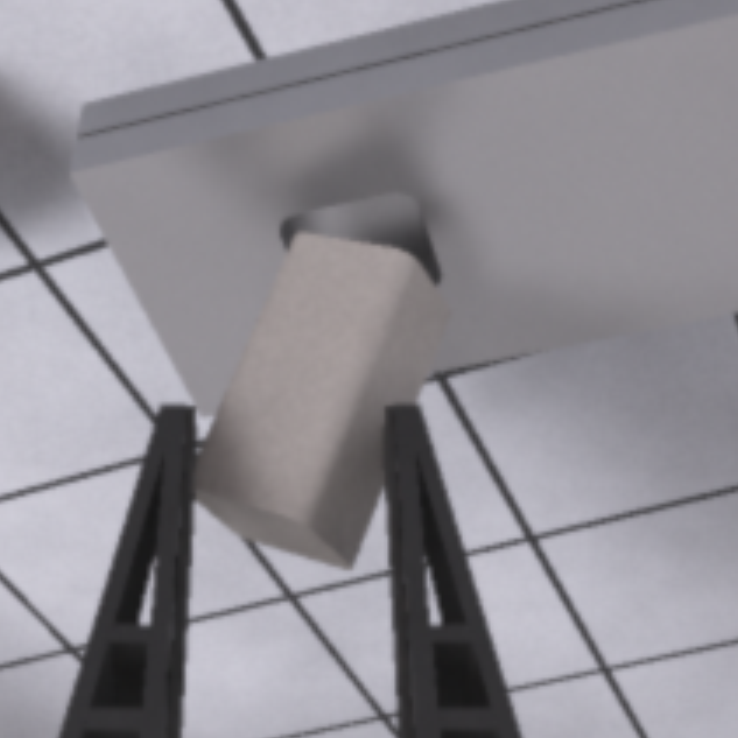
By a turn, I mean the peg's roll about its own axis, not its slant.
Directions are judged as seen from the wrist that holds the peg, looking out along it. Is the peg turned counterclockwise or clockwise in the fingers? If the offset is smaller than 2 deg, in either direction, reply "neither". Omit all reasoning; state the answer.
counterclockwise
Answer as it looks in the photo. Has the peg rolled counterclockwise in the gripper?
yes
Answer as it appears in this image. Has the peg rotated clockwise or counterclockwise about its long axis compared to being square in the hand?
counterclockwise
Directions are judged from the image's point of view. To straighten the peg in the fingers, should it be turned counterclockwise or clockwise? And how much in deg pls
25 deg clockwise
